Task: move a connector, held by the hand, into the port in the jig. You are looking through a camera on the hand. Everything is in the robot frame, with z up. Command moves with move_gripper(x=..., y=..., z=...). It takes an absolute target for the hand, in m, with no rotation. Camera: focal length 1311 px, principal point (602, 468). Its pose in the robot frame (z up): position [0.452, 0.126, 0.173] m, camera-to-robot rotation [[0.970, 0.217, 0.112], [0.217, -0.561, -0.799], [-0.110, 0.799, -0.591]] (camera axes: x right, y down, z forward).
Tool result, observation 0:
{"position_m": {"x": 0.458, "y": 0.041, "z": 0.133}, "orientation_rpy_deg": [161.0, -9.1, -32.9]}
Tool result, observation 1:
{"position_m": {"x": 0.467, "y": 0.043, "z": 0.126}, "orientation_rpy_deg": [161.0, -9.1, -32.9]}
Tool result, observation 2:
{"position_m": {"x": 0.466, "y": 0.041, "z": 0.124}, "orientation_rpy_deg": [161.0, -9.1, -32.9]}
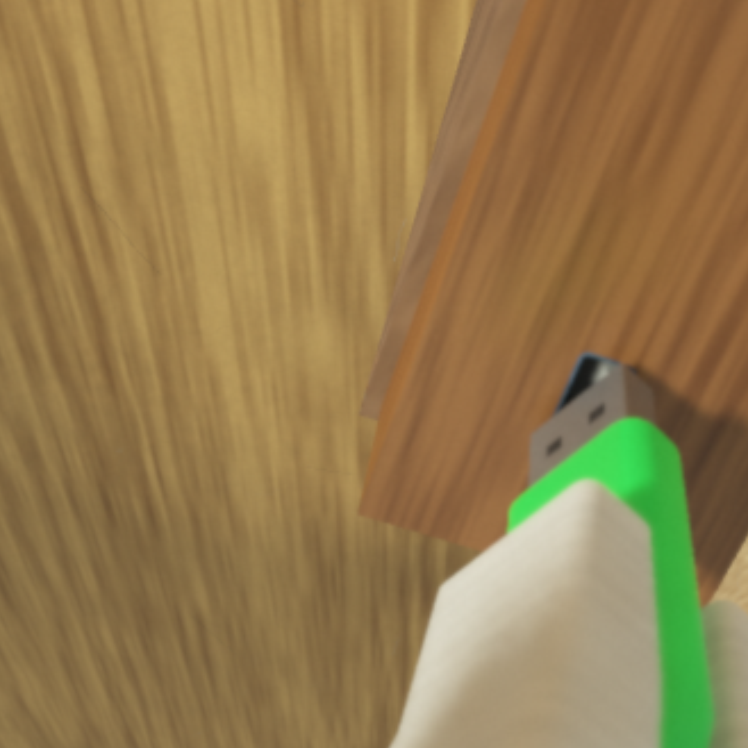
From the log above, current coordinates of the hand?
{"x": 0.466, "y": 0.041, "z": 0.124}

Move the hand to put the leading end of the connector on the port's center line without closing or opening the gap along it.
move_gripper(x=0.466, y=0.040, z=0.125)

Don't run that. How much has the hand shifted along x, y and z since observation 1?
{"x": -0.001, "y": -0.002, "z": -0.002}
